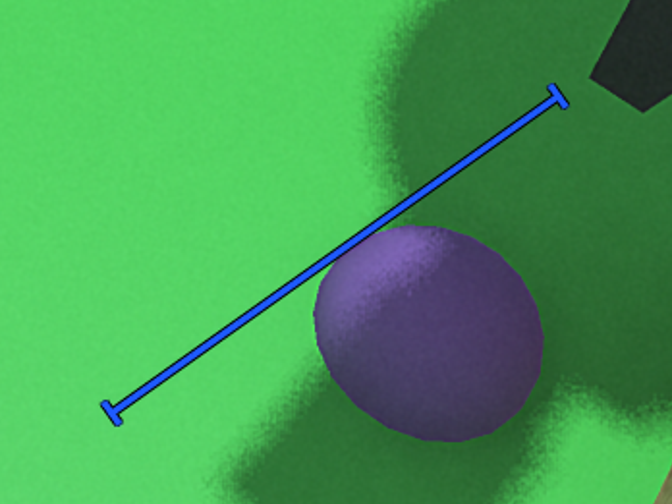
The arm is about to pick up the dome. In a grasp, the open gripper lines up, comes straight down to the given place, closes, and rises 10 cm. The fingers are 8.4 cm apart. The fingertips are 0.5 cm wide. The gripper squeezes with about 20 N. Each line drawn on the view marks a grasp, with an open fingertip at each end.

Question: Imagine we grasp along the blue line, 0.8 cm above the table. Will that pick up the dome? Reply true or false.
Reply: false
